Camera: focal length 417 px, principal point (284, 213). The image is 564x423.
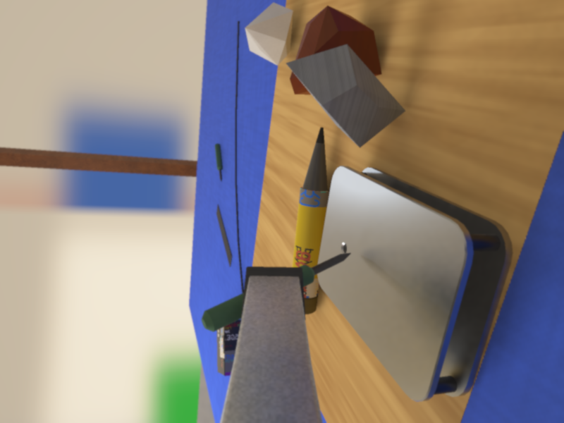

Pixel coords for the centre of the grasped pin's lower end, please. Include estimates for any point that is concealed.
(350, 253)
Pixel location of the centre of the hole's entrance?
(343, 248)
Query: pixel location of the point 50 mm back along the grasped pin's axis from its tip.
(243, 305)
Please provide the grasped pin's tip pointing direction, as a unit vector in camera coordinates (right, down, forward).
[0.82, -0.31, 0.48]
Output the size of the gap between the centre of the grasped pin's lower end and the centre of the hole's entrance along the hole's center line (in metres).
0.003 m
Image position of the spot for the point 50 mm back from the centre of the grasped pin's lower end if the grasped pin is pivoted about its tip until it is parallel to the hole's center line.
(227, 253)
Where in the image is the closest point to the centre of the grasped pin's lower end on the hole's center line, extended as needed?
(338, 248)
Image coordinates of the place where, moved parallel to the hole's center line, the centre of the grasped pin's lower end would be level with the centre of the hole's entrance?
(356, 253)
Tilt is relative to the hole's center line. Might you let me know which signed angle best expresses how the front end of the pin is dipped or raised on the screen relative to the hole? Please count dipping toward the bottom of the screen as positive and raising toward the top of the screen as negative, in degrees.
-21°
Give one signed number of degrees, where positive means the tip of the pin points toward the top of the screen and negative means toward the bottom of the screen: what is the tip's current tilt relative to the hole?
21
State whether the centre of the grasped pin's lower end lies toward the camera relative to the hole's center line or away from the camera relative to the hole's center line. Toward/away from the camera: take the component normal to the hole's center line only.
toward
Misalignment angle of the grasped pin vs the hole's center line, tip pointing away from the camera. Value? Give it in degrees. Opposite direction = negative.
10
